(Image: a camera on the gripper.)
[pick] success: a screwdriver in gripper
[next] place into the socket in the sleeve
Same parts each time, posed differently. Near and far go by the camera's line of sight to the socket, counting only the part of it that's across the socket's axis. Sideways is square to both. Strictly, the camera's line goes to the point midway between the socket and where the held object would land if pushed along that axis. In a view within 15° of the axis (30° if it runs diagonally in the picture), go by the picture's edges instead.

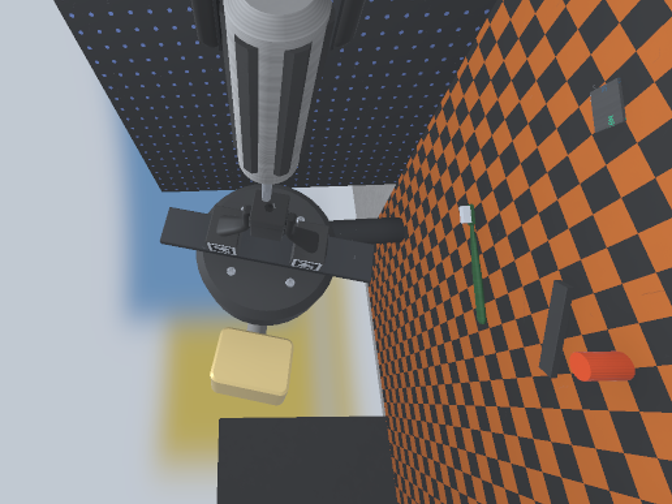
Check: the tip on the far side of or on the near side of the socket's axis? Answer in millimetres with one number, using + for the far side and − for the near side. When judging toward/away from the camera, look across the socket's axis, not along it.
+0.5
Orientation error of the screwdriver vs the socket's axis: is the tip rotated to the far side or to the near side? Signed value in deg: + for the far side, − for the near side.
0
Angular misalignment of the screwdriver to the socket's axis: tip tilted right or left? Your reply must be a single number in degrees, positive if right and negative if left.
0
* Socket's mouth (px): (269, 207)
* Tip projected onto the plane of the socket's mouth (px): (265, 206)
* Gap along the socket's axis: 8.6 mm

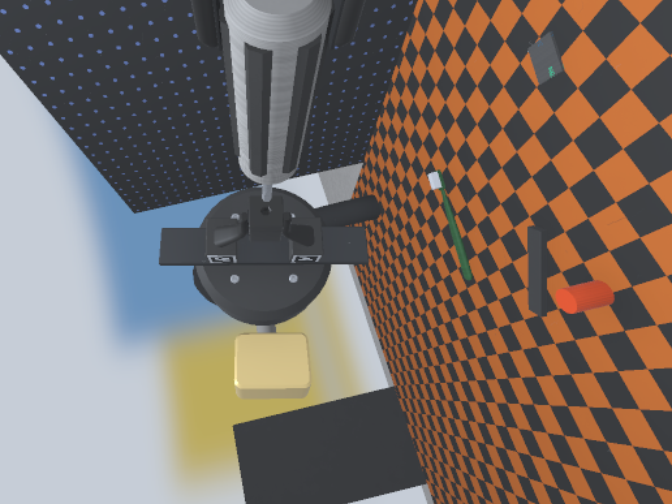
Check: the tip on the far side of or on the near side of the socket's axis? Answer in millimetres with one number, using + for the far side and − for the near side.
+0.1
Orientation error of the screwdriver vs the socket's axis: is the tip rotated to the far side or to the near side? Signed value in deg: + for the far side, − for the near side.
0
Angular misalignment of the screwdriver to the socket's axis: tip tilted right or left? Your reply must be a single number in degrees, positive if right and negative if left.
0
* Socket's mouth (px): (265, 211)
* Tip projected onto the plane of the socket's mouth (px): (265, 210)
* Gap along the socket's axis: 14.1 mm

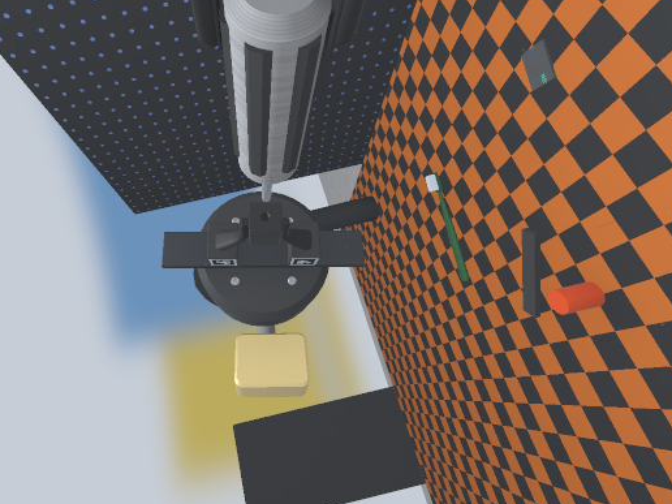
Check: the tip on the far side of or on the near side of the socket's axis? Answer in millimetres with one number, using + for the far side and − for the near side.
0.0
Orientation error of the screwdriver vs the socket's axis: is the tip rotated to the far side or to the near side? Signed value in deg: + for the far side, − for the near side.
0
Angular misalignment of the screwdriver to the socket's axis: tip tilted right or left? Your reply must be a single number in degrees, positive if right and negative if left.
0
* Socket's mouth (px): (265, 216)
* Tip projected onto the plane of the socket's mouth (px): (265, 216)
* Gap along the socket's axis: 22.1 mm

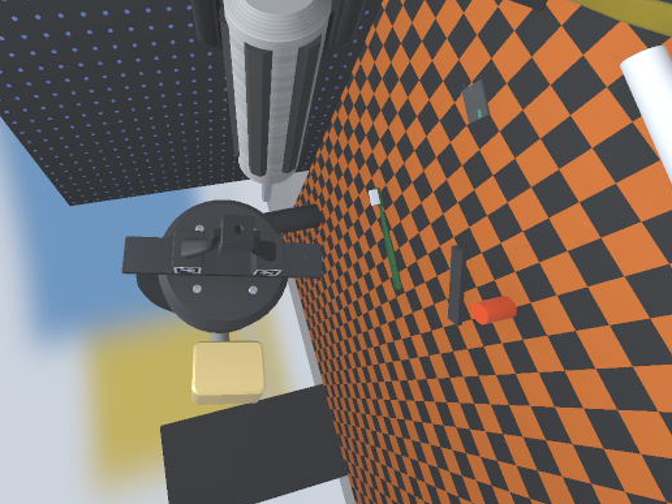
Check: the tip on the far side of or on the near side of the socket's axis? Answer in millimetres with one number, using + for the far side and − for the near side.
+7.2
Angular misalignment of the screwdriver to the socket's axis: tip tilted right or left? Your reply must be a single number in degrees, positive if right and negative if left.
+9
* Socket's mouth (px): (238, 229)
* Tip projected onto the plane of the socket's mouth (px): (254, 221)
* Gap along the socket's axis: 29.1 mm

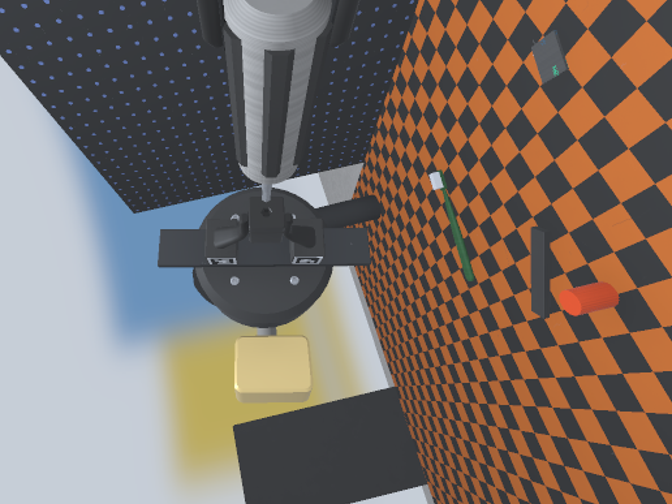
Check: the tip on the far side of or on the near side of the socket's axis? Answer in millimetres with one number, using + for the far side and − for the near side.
+1.9
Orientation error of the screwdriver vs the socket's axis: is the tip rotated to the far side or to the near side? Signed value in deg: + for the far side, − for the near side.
0
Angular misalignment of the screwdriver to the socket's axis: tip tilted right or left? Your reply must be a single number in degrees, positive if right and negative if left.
0
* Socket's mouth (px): (266, 212)
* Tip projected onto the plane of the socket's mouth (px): (265, 207)
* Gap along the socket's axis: 10.9 mm

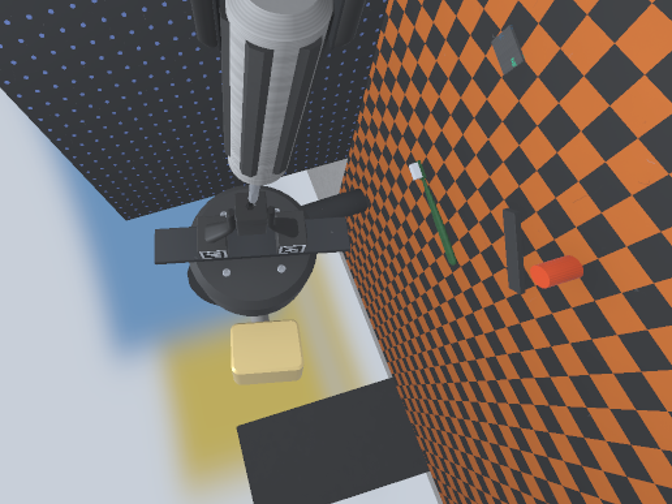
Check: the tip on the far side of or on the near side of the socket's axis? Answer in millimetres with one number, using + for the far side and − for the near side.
-8.1
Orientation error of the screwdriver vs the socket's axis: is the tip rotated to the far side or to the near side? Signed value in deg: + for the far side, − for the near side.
0
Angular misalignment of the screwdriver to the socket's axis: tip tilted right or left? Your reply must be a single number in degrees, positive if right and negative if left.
-4
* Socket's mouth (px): (250, 206)
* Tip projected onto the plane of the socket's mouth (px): (253, 221)
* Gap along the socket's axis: 27.2 mm

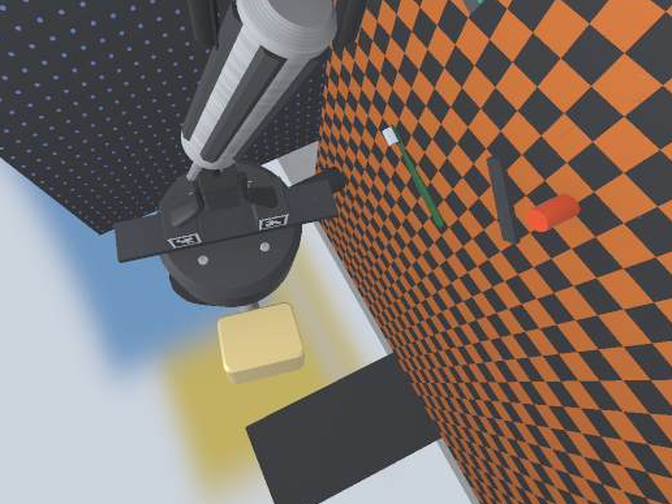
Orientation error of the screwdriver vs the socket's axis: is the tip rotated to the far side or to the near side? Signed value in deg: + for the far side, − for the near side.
+11
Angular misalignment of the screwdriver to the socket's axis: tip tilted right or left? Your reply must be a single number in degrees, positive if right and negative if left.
-18
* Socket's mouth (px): (217, 172)
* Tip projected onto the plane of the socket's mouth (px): (191, 177)
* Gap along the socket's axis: 0.7 mm

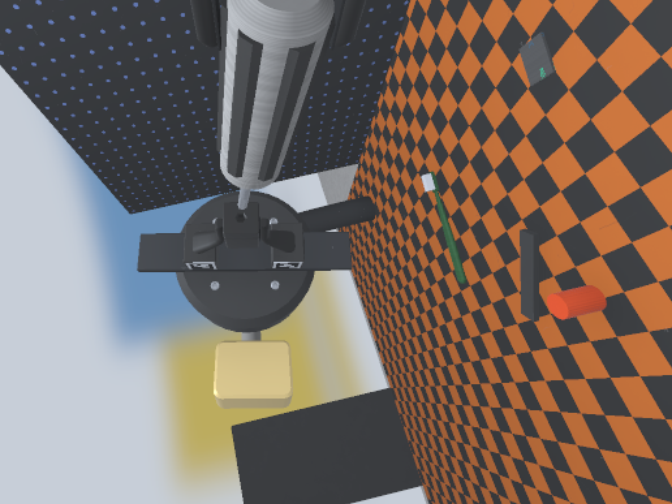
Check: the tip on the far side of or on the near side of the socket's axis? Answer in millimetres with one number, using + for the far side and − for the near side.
+1.0
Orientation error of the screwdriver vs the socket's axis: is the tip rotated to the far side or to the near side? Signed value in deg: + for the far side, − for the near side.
-2
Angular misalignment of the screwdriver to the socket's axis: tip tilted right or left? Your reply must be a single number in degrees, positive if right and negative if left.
-7
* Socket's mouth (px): (241, 217)
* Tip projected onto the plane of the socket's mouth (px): (243, 215)
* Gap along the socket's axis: 10.8 mm
